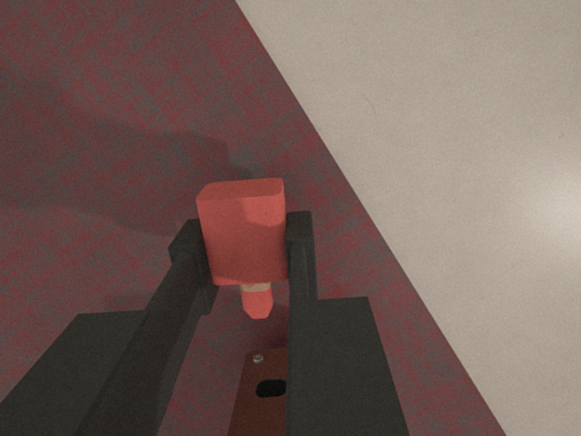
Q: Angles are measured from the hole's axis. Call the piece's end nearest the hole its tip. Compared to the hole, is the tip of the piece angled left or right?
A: Left.
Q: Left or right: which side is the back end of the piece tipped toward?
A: Right
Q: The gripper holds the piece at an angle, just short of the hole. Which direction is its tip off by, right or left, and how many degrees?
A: Left, 3 degrees
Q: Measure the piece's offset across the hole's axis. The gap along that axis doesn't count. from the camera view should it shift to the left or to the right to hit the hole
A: to the left
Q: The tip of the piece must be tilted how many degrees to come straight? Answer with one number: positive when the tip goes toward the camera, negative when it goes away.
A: +5°
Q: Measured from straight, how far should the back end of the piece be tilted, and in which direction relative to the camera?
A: 5°, away from the camera
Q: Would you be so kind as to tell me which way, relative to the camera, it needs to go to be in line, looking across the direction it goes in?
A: Toward the camera
